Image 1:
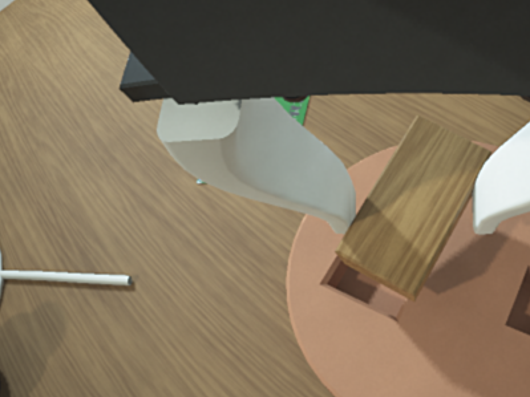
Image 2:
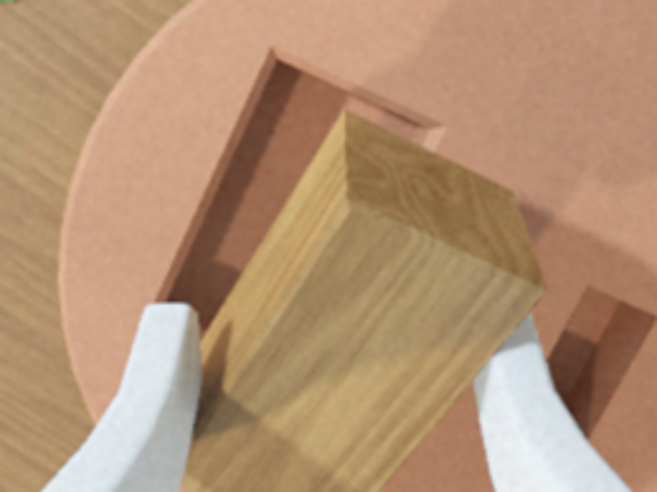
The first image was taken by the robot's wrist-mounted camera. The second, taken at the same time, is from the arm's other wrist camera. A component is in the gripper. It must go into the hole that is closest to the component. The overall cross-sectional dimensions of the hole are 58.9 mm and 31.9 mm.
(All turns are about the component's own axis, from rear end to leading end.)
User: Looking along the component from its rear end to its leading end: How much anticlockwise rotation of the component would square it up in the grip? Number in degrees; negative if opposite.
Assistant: 29
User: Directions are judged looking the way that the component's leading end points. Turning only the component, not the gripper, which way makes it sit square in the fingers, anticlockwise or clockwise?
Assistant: Anticlockwise
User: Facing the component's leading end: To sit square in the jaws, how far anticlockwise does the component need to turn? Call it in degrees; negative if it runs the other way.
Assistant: -29
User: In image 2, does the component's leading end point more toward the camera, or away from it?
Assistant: Away
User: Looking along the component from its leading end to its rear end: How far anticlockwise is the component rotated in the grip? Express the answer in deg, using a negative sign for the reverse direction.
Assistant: 29
